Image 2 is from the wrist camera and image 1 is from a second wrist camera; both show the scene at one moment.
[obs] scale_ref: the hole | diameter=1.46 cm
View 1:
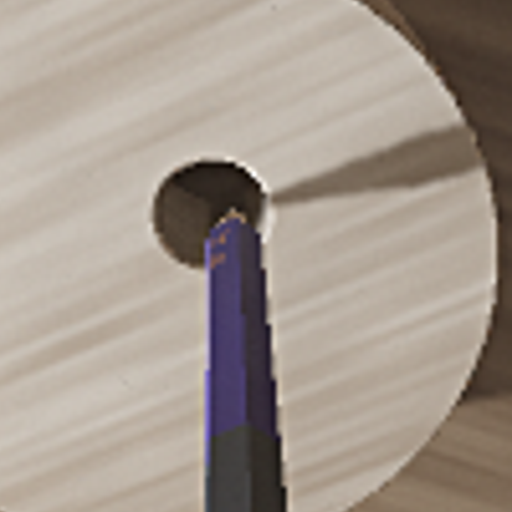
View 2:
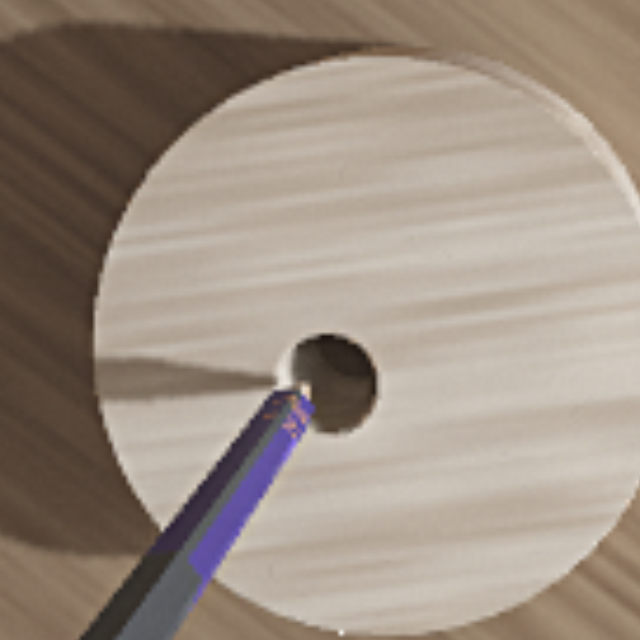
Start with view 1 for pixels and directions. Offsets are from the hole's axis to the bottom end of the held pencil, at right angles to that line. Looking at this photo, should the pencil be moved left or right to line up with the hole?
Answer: It should be moved left.
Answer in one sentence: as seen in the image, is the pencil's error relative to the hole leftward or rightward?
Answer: Its error is rightward.
